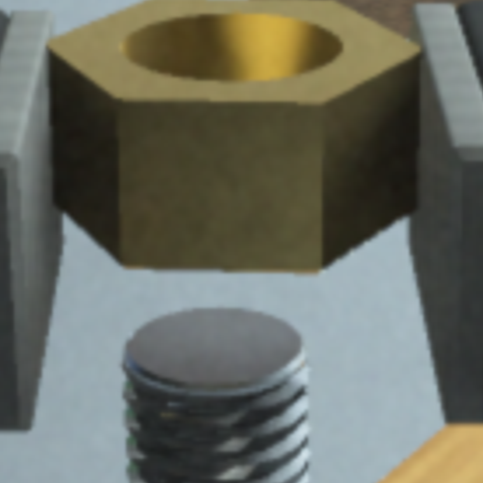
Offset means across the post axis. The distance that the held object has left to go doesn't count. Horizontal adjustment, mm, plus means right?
-1 mm

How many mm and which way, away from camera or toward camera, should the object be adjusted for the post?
2 mm away from the camera.

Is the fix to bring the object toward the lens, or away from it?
Away from the lens, 2 mm.
